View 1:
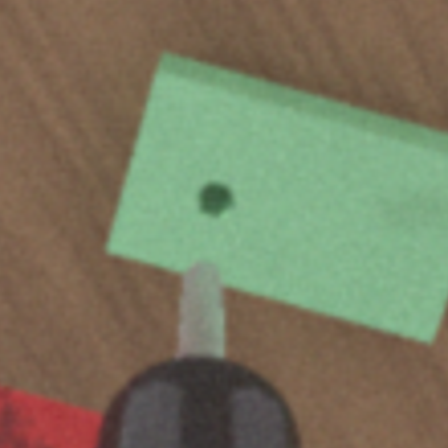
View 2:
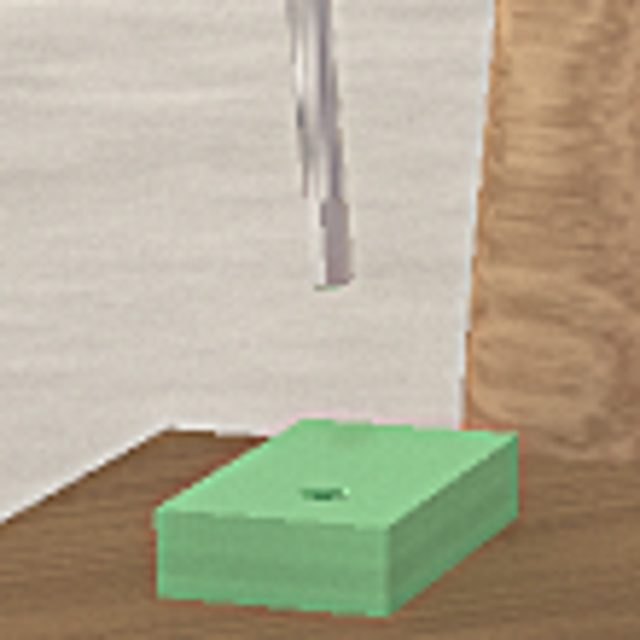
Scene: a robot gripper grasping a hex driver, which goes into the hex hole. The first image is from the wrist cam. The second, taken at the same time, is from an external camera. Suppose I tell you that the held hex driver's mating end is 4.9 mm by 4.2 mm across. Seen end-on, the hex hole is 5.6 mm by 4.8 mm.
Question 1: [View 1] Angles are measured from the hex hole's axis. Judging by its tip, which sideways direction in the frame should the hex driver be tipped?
Right

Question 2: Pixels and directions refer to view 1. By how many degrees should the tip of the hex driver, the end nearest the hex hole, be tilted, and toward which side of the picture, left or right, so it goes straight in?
2.1° to the right

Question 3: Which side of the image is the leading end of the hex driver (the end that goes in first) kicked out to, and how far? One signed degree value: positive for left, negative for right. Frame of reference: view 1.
2.1°

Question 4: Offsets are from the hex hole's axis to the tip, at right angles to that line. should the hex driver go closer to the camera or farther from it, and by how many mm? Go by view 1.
closer to the camera, 1 mm

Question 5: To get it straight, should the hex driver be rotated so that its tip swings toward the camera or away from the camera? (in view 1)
Toward the camera

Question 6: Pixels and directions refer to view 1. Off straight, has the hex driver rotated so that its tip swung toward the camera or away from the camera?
Away from the camera
